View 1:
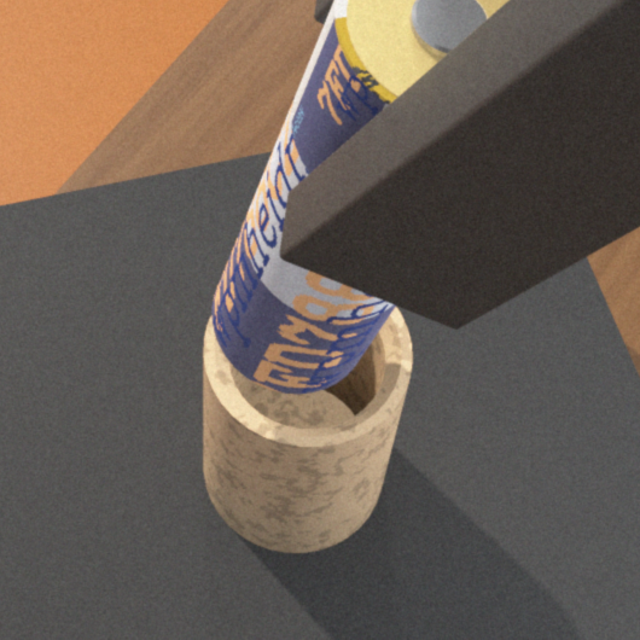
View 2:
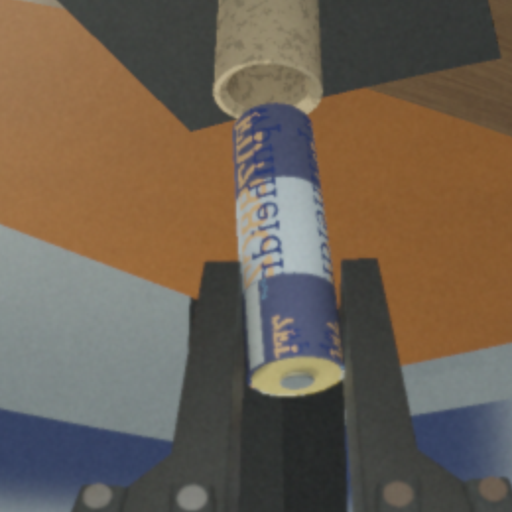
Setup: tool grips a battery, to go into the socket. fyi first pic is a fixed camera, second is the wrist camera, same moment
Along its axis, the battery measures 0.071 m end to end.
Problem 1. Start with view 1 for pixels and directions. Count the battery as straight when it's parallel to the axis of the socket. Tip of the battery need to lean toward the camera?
Yes
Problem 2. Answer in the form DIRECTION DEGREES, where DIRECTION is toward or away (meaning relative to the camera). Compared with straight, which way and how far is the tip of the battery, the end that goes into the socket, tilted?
away 4
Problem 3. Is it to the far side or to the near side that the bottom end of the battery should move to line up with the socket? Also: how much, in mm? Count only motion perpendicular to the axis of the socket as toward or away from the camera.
1.0 mm to the far side
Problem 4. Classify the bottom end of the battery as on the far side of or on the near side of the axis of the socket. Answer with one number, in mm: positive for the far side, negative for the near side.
-1.0
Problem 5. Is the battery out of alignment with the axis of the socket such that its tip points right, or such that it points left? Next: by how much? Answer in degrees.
10° left
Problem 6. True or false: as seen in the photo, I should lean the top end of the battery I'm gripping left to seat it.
True
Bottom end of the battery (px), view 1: (289, 319)
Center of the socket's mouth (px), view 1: (307, 350)
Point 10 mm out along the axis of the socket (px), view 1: (312, 315)
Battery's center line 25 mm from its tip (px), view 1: (333, 238)
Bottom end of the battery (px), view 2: (272, 130)
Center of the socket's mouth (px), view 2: (268, 93)
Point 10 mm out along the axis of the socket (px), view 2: (268, 124)
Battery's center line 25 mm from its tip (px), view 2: (279, 205)
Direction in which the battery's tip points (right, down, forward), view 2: [-0.09, -0.86, 0.50]
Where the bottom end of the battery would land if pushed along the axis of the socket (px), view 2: (272, 100)
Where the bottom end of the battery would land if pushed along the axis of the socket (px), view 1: (286, 353)
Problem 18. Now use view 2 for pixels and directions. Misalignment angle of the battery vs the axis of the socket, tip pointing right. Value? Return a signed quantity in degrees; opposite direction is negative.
-4
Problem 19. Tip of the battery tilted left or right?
Left
